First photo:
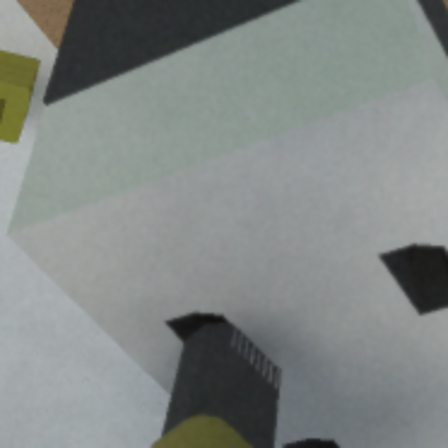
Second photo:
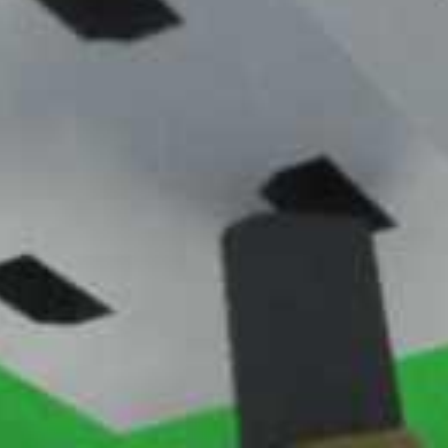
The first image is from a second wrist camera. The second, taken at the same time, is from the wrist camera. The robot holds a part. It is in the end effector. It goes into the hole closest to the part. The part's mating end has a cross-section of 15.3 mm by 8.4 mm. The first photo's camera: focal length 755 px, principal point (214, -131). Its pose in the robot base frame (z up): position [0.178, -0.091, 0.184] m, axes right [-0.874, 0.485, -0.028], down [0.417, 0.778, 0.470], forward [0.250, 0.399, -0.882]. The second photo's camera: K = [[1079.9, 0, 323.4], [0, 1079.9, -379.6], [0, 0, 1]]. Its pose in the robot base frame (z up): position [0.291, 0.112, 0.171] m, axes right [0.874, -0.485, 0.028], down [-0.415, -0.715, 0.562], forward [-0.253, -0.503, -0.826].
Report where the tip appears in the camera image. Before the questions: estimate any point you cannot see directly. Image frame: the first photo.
(237, 358)

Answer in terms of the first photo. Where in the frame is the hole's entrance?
(214, 341)

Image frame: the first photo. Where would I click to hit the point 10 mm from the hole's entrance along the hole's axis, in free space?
(212, 411)

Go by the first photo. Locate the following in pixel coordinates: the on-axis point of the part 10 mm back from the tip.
(228, 418)

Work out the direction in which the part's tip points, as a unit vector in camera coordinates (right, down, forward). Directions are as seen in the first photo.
[0.16, -0.22, 0.96]

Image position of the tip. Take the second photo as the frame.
(287, 225)

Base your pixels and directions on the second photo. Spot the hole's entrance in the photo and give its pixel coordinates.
(323, 204)

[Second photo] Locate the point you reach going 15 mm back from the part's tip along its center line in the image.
(310, 409)

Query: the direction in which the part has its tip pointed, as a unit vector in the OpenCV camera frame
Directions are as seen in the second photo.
[-0.16, -0.75, 0.64]

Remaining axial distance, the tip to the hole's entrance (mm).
2 mm

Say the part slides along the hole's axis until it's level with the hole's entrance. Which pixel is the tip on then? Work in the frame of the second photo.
(287, 202)

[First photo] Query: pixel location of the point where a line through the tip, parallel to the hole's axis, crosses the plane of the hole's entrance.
(237, 344)

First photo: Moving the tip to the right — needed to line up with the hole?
no

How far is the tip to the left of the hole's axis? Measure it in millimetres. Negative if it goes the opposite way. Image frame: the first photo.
-4

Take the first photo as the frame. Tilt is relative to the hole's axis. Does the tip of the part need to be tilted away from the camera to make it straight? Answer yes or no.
no

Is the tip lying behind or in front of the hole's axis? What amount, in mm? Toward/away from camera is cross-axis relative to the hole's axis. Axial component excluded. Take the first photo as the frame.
behind, 1 mm

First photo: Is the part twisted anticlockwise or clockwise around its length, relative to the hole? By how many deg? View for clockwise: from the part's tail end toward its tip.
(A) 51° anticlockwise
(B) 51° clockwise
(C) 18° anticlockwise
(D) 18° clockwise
C

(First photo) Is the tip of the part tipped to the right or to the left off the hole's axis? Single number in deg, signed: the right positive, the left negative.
8

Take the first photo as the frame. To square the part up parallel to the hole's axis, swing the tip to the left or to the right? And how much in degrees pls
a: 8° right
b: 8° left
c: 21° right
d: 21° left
b
